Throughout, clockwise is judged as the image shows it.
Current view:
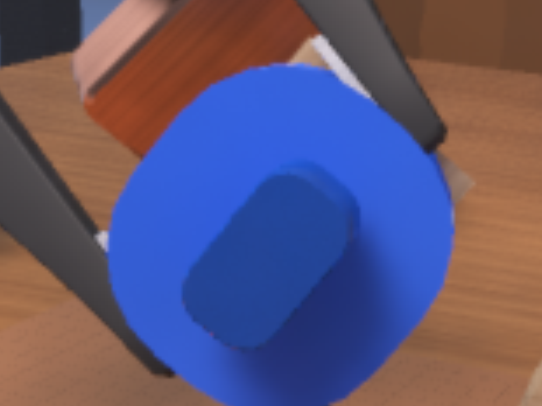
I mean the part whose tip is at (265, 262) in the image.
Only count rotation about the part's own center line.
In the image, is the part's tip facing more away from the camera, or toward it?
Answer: Toward
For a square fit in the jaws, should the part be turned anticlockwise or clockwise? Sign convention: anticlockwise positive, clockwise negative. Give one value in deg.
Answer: -8.6
